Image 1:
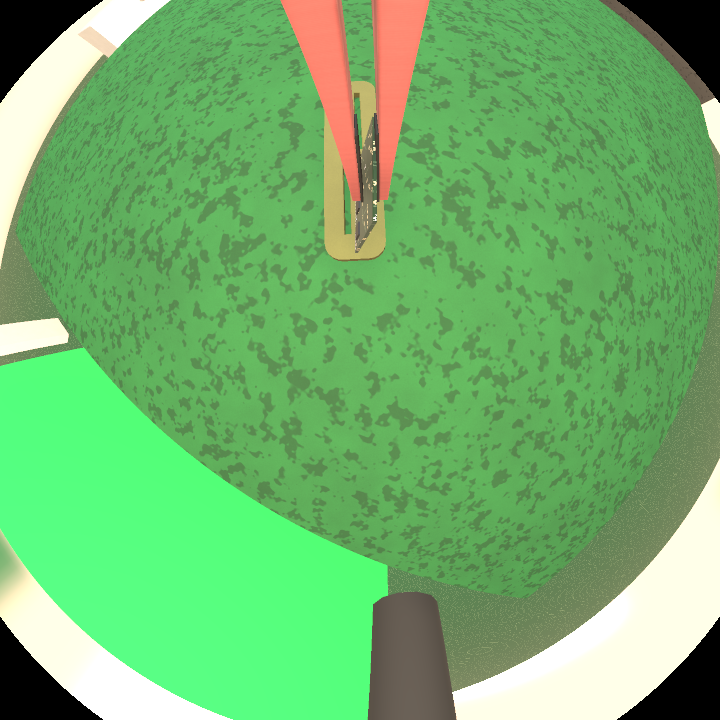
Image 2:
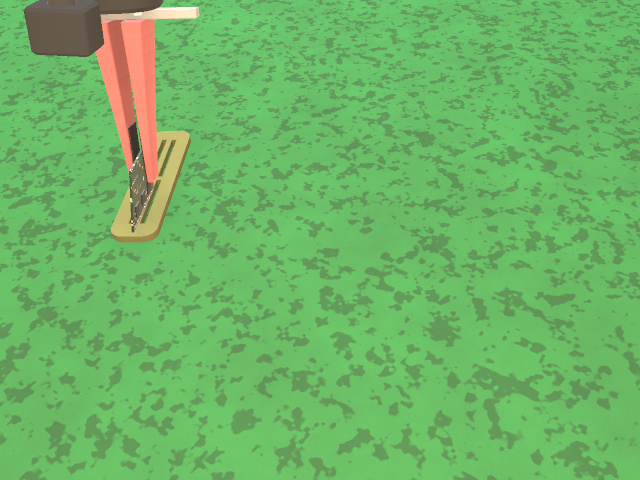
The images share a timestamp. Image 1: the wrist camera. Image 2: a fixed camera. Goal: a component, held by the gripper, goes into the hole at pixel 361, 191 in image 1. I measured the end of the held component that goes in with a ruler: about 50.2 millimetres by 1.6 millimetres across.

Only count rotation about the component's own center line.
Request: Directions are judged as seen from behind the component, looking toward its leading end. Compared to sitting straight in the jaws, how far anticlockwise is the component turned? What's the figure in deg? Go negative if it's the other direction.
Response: -3
